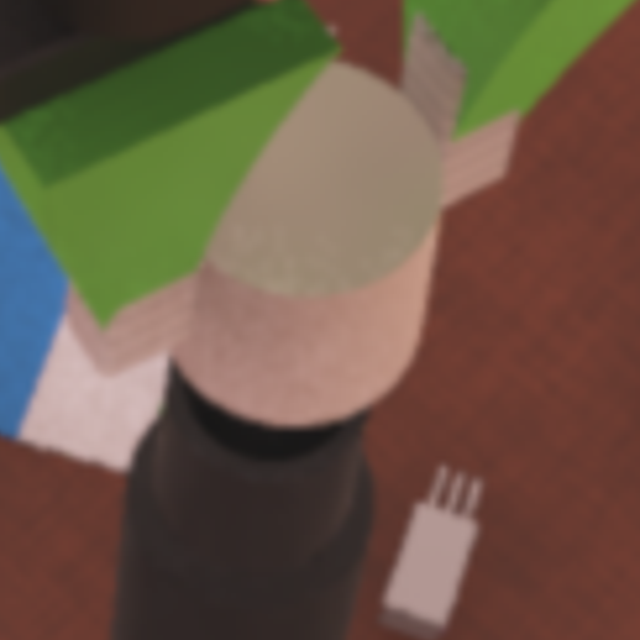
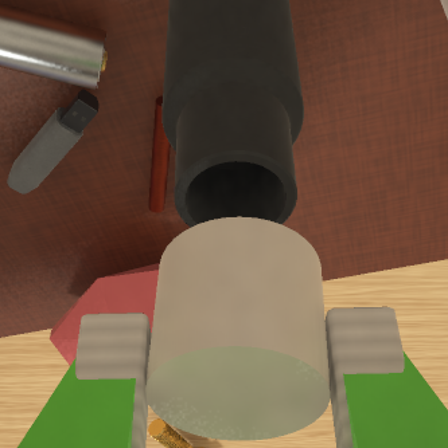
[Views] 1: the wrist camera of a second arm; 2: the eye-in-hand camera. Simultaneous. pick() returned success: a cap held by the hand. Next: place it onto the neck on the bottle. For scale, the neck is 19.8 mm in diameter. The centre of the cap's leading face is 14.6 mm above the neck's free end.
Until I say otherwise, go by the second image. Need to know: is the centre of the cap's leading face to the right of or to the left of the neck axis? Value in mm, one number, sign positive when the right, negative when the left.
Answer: 0.2
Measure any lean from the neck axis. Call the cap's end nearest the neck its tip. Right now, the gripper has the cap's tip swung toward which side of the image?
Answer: Right
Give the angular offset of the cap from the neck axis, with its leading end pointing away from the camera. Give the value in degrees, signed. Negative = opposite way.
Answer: 0
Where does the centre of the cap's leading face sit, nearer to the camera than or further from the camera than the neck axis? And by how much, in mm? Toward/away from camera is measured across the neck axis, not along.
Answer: further, 0.9 mm
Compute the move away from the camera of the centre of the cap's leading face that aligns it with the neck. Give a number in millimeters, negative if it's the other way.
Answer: -0.9
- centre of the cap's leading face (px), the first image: (290, 306)
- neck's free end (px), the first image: (269, 383)
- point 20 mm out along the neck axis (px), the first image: (288, 266)
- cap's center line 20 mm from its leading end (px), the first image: (303, 183)
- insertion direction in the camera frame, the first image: [-0.09, 0.72, 0.69]
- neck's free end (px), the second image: (235, 200)
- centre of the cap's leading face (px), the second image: (239, 273)
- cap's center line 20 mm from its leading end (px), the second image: (237, 388)
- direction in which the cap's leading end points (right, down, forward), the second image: [0.04, -0.79, 0.61]
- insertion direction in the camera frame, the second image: [0.00, -0.79, 0.61]
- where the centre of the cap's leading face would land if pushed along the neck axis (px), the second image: (237, 204)
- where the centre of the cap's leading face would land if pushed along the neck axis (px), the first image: (276, 389)
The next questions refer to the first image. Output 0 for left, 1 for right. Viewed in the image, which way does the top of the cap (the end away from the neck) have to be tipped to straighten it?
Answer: 1
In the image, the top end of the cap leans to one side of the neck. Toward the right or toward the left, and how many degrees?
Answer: Toward the left, 2°
